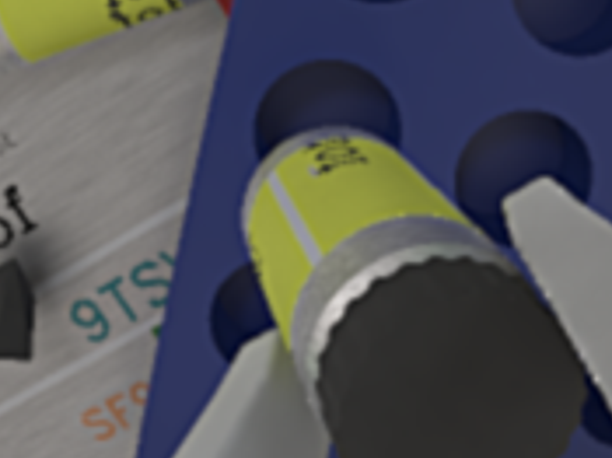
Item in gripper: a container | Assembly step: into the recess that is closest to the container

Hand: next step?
Swing the container's rear end 9 degrees left, pivoting on its leading end. Move the container 2 mm right and 4 mm up in the image. Then push it straight in.
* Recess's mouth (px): (327, 132)
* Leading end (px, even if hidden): (329, 210)
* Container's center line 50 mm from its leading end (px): (403, 322)
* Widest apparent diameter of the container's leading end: 155 px
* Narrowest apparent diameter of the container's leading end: 143 px

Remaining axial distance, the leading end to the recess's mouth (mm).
Hard to tell when looking along the axis: roughly 42 to 66 mm. A look from the side would settle it.
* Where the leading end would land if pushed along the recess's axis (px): (319, 151)
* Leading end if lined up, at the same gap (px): (339, 187)
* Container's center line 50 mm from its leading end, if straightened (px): (346, 316)
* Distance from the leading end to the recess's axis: 5 mm
